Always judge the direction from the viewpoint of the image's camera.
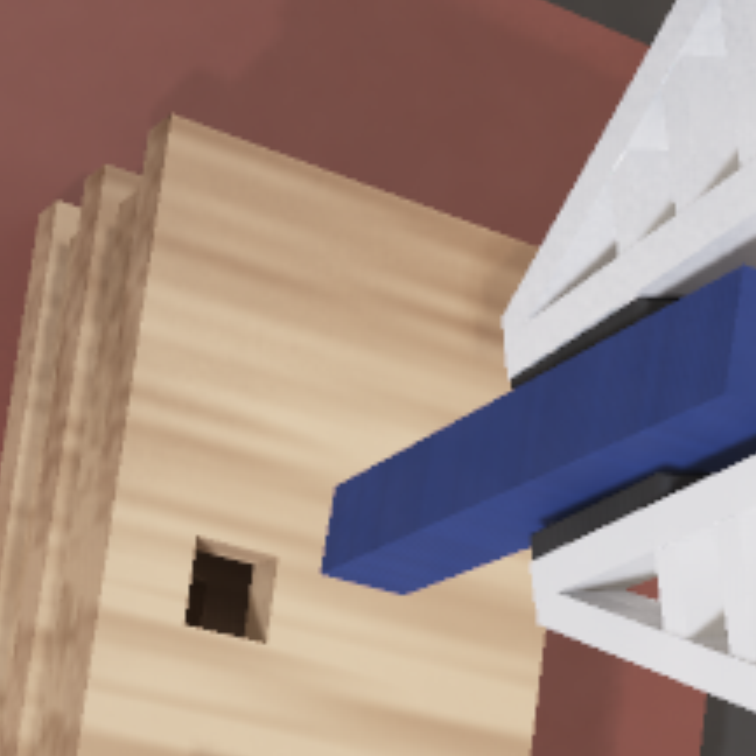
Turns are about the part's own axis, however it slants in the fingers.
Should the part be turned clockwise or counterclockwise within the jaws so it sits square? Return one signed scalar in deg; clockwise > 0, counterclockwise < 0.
-16.2
